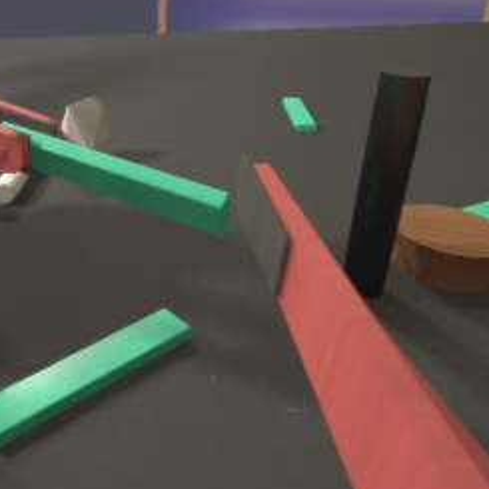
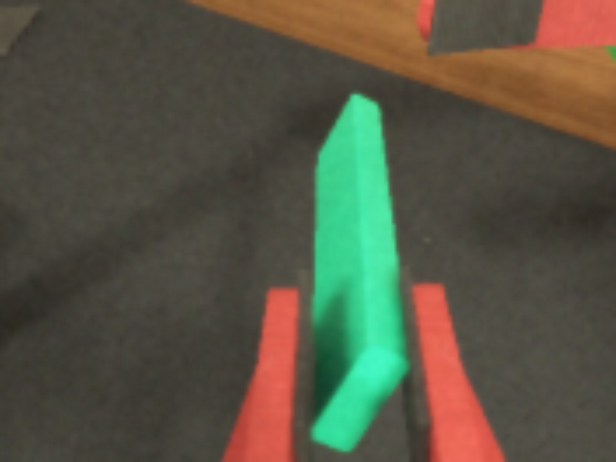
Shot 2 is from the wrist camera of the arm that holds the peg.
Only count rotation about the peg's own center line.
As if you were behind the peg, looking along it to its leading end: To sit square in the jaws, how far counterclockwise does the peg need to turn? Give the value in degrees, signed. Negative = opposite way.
+30
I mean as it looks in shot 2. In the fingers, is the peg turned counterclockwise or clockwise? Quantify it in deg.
clockwise, 30 degrees
